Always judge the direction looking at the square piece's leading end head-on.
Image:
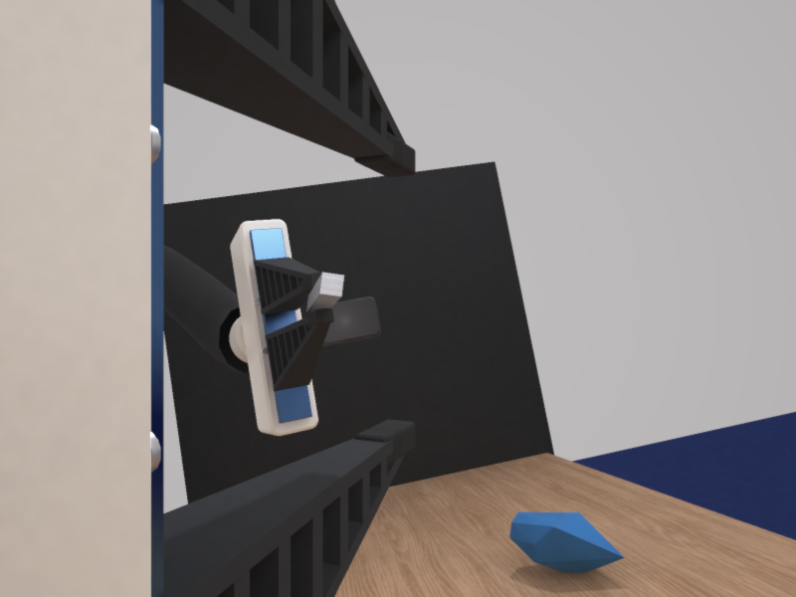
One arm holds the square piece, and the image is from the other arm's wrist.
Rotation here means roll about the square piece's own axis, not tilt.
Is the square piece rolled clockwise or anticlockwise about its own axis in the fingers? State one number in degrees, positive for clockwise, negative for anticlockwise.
16.3
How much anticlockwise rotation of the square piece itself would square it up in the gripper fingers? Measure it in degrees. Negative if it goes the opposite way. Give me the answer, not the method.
16.3
